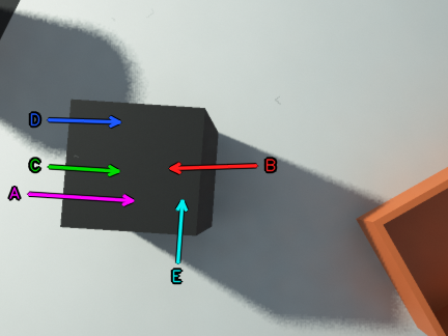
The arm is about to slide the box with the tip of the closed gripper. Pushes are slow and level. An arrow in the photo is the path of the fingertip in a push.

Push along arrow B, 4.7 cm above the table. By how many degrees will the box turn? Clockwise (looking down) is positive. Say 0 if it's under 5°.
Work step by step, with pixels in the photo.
The push goes from (255, 165) to (171, 168).
In the photo, it goes mostly left.
The center of mass is at (151, 172).
The push's line passes through the center of mass.
Pushing left, through the center of mass, slides it with almost no turn.
Answer: 0
